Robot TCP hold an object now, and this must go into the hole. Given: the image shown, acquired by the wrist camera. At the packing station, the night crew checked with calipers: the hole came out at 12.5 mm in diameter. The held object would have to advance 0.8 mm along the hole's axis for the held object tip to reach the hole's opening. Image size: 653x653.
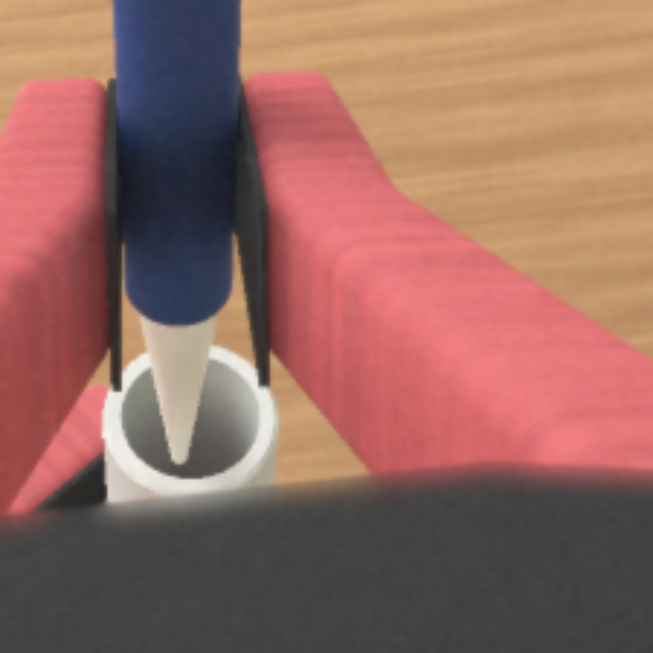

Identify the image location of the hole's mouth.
(190, 415)
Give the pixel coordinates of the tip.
(179, 456)
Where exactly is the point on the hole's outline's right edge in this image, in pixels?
(260, 415)
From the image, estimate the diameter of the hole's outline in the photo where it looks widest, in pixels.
139 px
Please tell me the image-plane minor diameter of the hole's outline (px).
123 px
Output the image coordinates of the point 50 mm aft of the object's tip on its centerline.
(177, 59)
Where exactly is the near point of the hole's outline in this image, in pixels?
(190, 479)
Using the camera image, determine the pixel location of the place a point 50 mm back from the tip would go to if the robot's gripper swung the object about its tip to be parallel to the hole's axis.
(177, 59)
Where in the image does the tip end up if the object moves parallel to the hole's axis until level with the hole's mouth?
(179, 461)
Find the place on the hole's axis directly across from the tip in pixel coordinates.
(190, 410)
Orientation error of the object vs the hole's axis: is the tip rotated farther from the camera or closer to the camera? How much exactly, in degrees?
0°
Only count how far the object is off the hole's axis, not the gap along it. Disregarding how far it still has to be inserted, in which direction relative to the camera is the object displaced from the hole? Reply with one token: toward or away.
toward
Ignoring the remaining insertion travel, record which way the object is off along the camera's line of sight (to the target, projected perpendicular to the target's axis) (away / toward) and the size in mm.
Toward, 5 mm
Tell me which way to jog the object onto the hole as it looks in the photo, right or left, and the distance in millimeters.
Right, 1 millimeter
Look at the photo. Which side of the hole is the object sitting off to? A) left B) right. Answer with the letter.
A
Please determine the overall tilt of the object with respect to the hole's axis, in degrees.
0°
